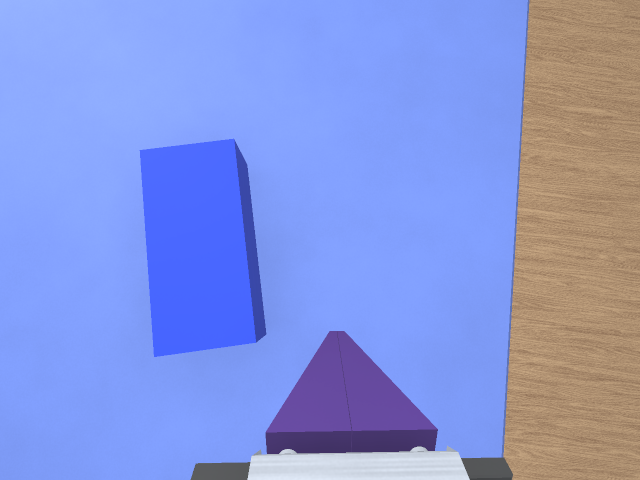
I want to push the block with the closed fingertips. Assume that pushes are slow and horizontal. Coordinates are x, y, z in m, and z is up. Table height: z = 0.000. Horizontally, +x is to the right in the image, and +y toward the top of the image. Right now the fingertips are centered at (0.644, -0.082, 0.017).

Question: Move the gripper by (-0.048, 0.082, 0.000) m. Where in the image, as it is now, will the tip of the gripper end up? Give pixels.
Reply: (235, 162)

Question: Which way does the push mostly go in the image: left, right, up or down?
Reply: up

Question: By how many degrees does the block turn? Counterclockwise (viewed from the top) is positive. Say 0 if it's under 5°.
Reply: 11

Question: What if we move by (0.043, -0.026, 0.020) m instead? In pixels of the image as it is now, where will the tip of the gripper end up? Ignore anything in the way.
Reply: (451, 414)

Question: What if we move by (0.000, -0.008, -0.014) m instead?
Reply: (334, 353)

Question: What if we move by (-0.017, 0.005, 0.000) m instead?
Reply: (298, 329)
